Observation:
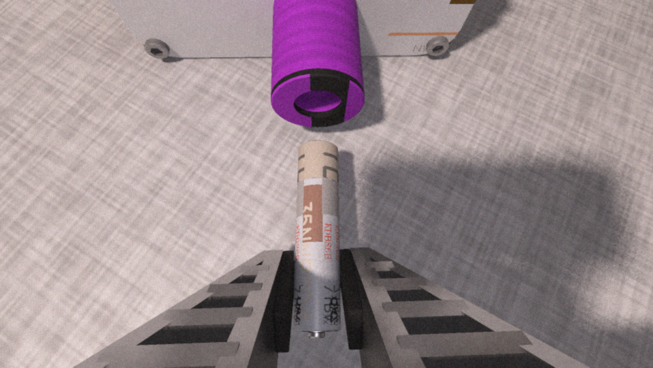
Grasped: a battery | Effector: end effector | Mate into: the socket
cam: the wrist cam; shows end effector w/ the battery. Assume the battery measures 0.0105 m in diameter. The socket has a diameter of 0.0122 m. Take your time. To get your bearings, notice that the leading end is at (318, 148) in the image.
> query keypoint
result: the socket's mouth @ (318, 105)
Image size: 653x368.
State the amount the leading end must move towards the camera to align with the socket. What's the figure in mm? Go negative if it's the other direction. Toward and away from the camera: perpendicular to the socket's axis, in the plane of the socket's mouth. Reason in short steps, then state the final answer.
Leading end at (318, 148), socket at (318, 105)
Gap along the axis ≈ 8.4 mm
Pushed straight in, it lands at (317, 120)
Its miss has a component of 15.7 px further from the camera
Scale that way ≈ 2.04 px/mm
Offset = 15.7 / 2.04 = 7.7 mm
Answer: +7.7
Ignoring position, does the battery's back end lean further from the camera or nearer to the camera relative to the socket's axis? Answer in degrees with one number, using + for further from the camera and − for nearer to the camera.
-2
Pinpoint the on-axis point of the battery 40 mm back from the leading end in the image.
(316, 311)
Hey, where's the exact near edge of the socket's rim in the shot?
(317, 90)
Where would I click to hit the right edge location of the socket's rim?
(342, 104)
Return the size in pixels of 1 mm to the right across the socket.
4.0
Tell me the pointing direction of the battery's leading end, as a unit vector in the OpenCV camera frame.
[0.00, -0.93, 0.37]
